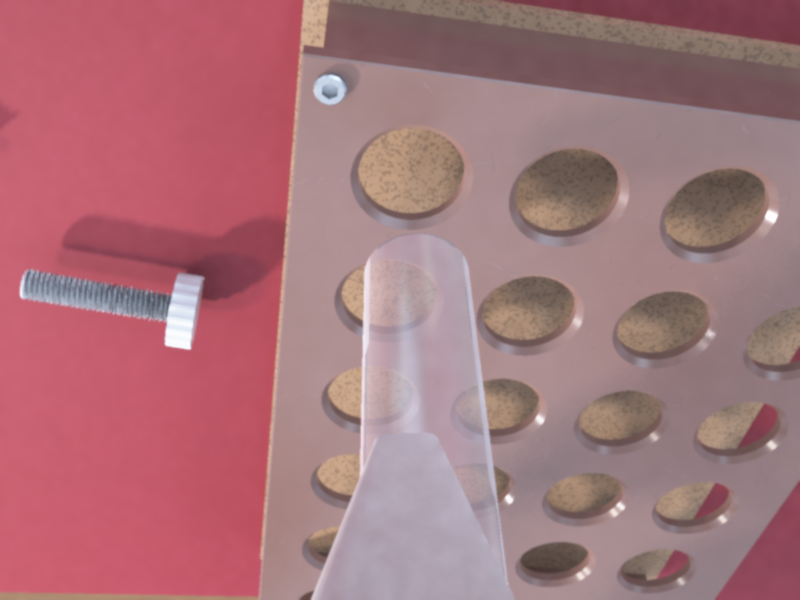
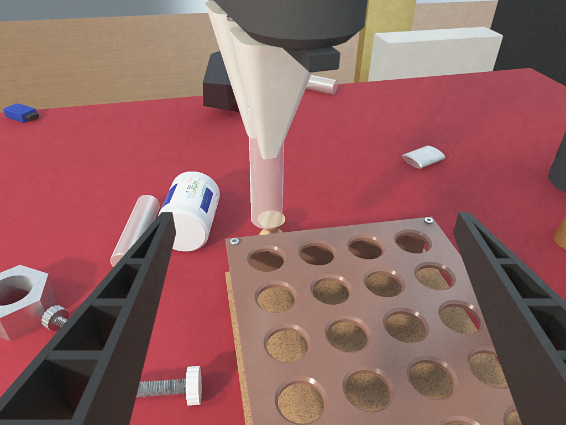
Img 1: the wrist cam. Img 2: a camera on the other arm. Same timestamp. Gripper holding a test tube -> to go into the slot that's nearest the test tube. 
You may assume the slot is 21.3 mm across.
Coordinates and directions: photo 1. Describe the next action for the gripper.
It's lined up and straight, so slide it straight in.
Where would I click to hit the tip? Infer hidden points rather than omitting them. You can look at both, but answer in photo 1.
(416, 271)
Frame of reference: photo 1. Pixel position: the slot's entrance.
(411, 179)
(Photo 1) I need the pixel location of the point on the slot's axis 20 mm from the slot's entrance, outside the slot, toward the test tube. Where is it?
(414, 239)
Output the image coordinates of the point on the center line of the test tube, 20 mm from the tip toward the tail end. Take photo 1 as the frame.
(420, 352)
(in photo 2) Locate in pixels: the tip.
(266, 220)
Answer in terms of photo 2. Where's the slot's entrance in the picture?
(266, 257)
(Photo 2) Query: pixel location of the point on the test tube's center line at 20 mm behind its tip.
(266, 191)
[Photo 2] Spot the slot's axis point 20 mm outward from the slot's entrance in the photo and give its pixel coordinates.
(266, 232)
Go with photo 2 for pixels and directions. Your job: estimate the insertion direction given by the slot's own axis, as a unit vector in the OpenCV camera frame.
[-0.03, 0.79, 0.61]
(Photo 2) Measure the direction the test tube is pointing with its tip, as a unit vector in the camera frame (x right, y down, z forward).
[-0.03, 0.79, 0.61]
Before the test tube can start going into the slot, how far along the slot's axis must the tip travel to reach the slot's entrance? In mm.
29.2 mm
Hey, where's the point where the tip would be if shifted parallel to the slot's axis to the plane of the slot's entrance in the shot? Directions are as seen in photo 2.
(266, 258)
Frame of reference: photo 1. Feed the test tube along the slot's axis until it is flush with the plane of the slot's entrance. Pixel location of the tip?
(411, 180)
